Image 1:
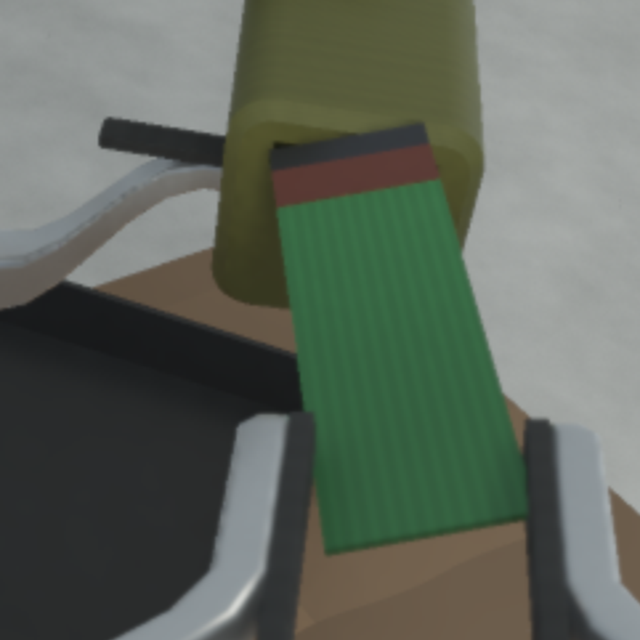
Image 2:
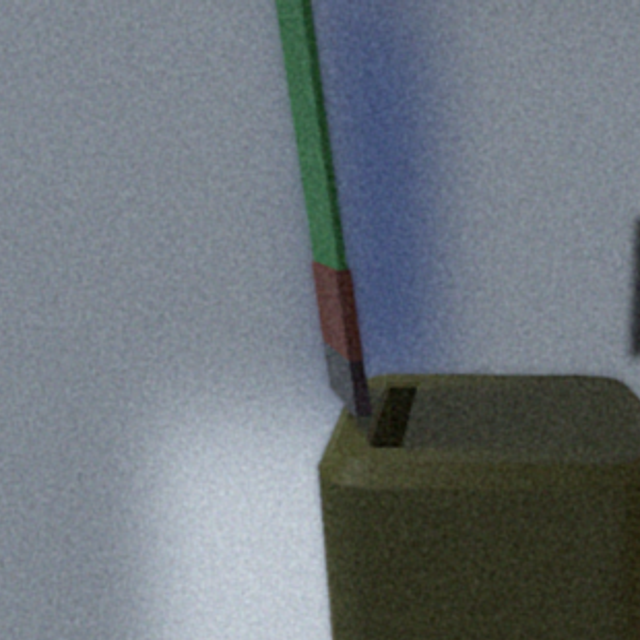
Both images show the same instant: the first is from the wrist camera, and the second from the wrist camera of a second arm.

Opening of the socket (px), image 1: [354, 165]
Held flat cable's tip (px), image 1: [347, 141]
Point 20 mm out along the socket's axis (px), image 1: [350, 296]
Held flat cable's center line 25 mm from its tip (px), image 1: [379, 291]
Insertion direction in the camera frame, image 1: [0.00, -0.73, 0.68]
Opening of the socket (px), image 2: [394, 412]
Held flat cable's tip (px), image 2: [349, 401]
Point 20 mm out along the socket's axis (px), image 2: [382, 131]
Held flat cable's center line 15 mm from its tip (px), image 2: [319, 190]
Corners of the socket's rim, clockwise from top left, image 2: [390, 383], [417, 383], [399, 446], [367, 446]
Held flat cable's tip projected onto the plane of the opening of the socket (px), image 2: [350, 416]
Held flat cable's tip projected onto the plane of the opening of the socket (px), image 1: [347, 134]
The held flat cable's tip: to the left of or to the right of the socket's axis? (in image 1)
Left
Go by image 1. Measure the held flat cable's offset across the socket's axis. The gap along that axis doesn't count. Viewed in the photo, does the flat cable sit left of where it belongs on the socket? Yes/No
Yes
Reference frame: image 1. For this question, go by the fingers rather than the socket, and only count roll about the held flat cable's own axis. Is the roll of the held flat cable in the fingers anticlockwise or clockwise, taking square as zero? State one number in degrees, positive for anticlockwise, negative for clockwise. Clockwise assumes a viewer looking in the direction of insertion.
8
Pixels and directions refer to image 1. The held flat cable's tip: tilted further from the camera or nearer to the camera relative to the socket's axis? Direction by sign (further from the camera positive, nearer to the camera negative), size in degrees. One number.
5
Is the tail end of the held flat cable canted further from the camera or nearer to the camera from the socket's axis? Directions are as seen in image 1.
Nearer
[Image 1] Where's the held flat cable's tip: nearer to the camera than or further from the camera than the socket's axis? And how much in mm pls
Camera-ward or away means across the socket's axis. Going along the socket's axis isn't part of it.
3.5 mm nearer
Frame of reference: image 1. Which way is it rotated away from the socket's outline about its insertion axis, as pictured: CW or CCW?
CCW
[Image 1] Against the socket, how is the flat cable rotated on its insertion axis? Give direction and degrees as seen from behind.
Anticlockwise 17°
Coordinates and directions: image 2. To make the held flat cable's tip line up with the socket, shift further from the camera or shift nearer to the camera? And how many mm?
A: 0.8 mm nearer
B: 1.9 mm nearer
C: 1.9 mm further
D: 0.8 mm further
D
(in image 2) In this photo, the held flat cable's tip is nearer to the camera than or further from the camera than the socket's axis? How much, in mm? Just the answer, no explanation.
0.8 mm nearer
